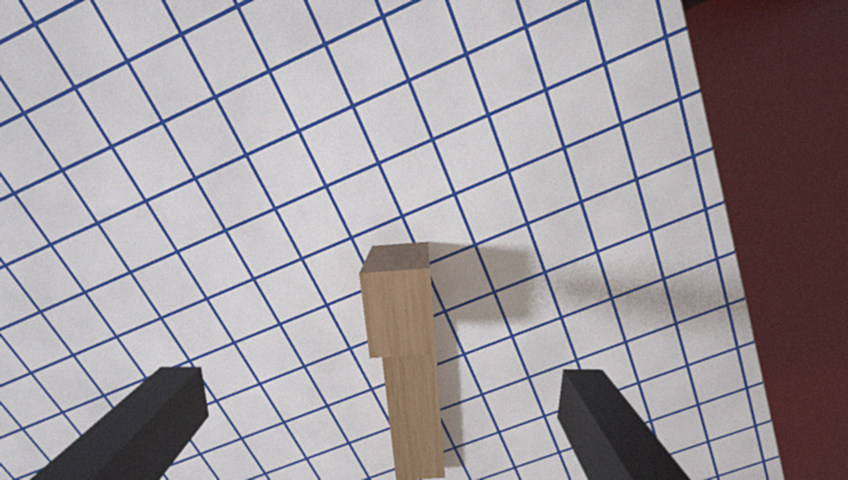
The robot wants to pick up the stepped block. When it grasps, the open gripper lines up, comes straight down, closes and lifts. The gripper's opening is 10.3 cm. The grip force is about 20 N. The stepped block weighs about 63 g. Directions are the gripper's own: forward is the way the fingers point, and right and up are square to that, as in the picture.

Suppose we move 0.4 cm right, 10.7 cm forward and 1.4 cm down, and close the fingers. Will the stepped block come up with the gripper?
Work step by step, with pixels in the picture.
Open fingertips: [320, 290] and [496, 292]
Their height above the table: 0.3 cm
Way in: clear.
The fingers overlap it by 4.3 cm from their tips.
Width at the pads: 3.3 cm
Once gripped, the pads press on it head-on.
Weight: about 63 g
Center of mass: [406, 339], 2.4 cm horizontally from the middle of where it's gripped
The pads can hold that.
Answer: Yes

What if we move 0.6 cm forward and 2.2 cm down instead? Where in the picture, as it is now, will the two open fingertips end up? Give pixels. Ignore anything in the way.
[226, 435] and [545, 437]

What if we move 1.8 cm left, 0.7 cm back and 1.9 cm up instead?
[113, 344] and [509, 347]

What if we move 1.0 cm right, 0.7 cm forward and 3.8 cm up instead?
[238, 257] and [599, 261]

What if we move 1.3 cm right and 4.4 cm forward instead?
[299, 319] and [549, 321]

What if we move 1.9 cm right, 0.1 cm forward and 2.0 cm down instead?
[279, 443] and [611, 445]

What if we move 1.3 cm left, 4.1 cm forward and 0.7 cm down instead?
[235, 337] and [489, 339]
